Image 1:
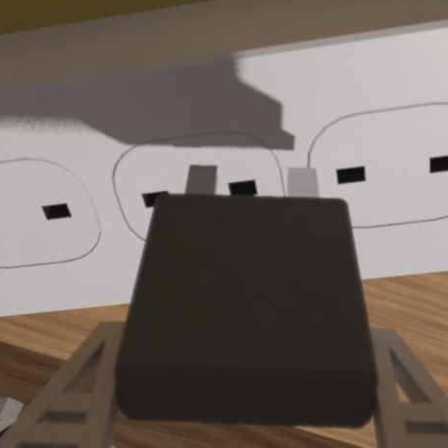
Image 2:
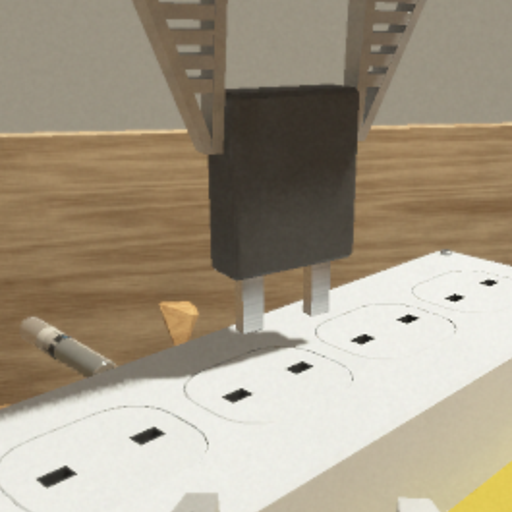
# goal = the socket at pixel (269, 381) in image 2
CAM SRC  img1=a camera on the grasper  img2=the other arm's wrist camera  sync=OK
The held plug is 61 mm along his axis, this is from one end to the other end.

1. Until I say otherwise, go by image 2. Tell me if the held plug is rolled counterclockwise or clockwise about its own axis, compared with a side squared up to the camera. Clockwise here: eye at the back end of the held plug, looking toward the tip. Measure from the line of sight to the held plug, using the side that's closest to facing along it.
Counterclockwise
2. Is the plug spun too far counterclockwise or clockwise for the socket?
Clockwise
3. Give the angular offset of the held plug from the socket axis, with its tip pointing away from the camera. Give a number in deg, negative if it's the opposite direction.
0.0
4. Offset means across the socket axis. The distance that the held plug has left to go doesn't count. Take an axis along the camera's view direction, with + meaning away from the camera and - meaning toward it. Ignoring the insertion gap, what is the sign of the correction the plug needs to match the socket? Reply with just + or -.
-
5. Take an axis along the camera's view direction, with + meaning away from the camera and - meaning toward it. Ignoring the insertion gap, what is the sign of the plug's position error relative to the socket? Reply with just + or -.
+
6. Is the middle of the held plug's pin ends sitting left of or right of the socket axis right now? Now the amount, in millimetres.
4 mm right
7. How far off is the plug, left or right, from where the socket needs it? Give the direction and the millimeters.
4 mm right
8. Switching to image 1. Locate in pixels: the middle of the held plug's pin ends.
(252, 172)
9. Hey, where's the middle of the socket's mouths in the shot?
(199, 194)
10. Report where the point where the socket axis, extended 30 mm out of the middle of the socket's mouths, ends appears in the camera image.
(186, 277)
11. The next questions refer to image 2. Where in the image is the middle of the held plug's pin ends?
(283, 321)
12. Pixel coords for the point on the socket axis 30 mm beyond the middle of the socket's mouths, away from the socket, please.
(269, 269)
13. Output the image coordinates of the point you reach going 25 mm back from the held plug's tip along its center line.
(284, 232)
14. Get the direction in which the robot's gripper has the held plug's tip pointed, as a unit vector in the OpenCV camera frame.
[-0.01, 0.93, 0.38]
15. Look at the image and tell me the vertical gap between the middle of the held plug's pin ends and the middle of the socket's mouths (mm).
9
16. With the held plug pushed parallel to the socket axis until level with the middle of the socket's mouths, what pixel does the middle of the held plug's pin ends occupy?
(283, 351)
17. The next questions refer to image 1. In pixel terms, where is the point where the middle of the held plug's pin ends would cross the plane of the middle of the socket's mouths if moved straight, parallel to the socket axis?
(253, 151)
